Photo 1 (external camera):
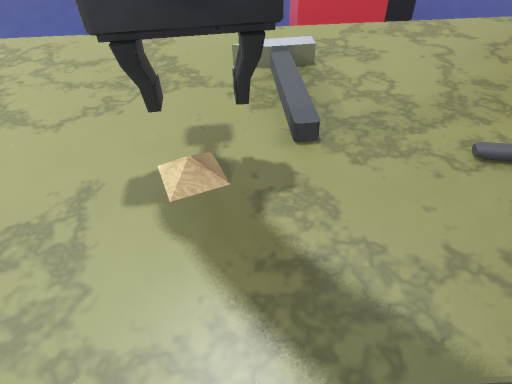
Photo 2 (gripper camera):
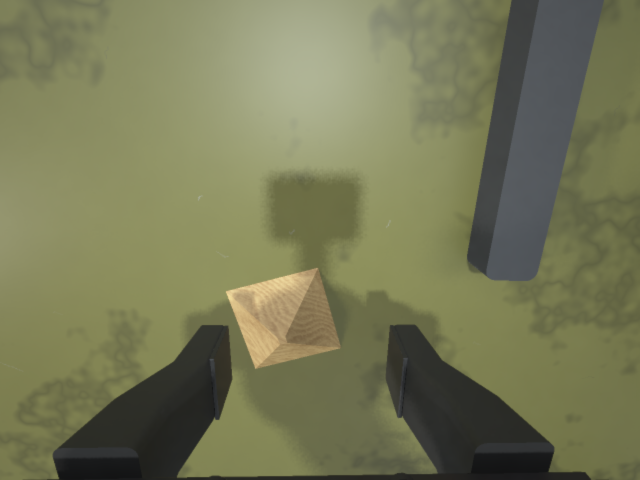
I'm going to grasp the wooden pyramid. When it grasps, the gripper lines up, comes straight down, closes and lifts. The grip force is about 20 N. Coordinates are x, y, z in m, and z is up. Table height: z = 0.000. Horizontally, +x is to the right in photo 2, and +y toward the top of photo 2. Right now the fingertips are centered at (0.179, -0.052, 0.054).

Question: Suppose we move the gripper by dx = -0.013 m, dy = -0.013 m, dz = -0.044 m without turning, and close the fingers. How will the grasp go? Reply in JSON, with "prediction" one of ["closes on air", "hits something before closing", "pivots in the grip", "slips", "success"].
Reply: {"prediction": "slips"}

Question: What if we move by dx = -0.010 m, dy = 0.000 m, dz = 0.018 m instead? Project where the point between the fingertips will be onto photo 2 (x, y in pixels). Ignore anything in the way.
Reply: (274, 390)
